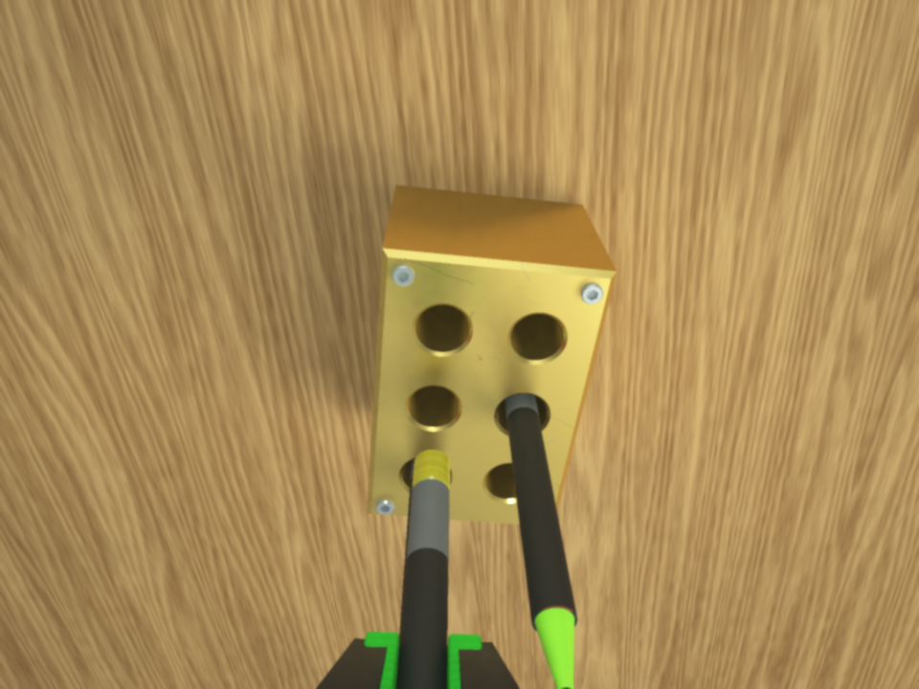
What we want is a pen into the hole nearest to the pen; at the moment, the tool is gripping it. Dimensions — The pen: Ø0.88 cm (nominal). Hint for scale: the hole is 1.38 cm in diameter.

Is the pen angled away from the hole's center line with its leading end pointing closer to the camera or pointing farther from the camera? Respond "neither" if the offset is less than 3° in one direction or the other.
neither
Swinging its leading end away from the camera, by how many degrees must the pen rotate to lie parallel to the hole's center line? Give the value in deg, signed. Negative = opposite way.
0
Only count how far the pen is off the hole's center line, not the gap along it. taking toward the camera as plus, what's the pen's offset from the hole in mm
-1.8 mm
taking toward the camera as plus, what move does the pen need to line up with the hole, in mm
+1.8 mm
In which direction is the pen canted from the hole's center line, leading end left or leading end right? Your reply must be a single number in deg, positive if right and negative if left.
+1
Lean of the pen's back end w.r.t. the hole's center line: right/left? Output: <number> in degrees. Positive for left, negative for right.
+1
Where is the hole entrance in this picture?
(433, 408)
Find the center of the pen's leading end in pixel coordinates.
(432, 461)
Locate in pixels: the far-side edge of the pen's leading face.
(432, 471)
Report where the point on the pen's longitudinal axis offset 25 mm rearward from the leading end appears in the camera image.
(428, 536)
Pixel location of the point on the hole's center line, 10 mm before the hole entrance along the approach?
(432, 431)
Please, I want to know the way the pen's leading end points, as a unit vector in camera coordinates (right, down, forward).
[0.00, -0.51, 0.86]
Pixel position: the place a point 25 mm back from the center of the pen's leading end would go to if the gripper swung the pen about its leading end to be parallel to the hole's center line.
(430, 536)
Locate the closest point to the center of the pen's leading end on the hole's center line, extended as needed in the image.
(432, 455)
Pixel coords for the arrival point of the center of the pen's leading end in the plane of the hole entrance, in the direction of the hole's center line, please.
(433, 413)
